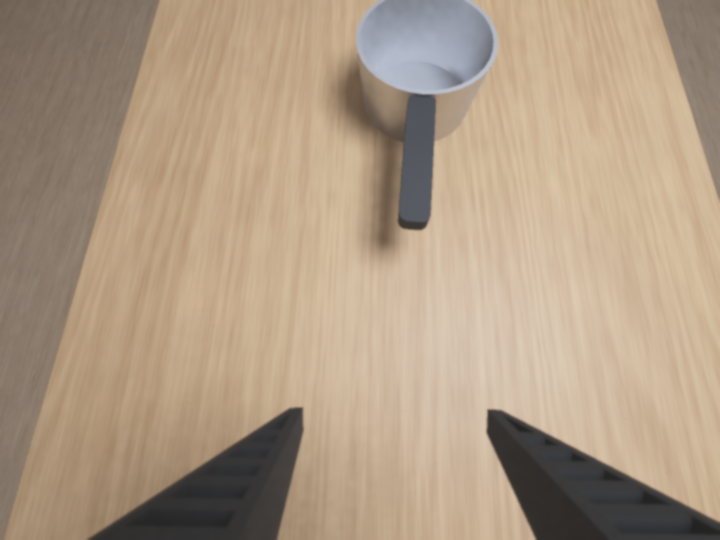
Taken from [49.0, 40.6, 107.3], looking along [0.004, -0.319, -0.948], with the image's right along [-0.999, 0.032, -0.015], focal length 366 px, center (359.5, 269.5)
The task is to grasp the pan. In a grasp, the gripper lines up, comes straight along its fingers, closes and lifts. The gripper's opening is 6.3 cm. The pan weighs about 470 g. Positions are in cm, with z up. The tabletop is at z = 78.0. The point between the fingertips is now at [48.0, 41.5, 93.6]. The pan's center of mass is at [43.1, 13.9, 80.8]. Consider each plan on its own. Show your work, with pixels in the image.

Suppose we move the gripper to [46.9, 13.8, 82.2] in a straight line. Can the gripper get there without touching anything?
Path of the gripper's tip: [394, 420] to [378, 71]
Height above the table: 15.6 cm to 4.2 cm
After 23.8 cm, a finger hits the pan at [424, 109].
Answer: No

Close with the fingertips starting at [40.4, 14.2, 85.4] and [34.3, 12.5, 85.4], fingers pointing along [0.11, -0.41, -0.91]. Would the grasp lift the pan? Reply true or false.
Open fingertips: [461, 39] and [533, 20]
Their height above the table: 7.4 cm
Way in: clear.
Between the pads: nothing. They close 0.6 cm short of it.
Answer: false
